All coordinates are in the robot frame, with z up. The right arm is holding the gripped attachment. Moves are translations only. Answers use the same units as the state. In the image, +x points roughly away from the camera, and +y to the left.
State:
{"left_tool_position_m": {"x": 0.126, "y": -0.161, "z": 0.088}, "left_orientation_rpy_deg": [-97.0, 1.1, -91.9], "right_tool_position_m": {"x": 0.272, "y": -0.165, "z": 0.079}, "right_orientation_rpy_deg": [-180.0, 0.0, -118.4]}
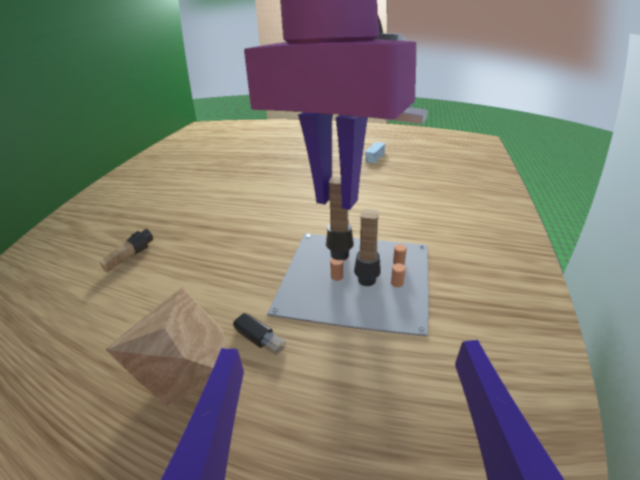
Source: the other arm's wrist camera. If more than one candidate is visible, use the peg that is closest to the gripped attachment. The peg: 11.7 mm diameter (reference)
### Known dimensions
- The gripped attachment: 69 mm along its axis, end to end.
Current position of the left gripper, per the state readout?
{"x": 0.126, "y": -0.161, "z": 0.088}

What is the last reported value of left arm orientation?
[-97.0, 1.1, -91.9]

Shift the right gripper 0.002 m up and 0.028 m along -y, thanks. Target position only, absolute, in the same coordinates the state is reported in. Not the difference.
{"x": 0.272, "y": -0.193, "z": 0.081}
